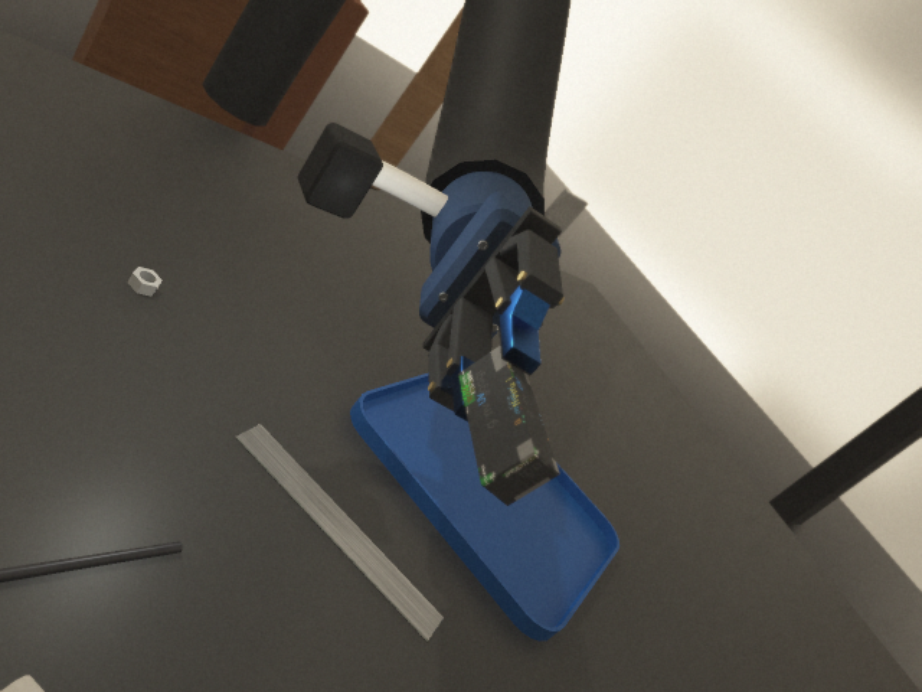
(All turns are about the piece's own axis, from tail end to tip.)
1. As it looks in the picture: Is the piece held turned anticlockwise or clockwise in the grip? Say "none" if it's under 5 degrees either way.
Clockwise
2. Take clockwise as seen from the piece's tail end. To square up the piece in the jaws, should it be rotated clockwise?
Yes
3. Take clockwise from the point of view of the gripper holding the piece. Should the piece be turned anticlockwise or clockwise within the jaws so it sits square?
Clockwise
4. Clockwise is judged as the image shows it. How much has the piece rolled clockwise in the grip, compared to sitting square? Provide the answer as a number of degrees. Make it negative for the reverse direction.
17
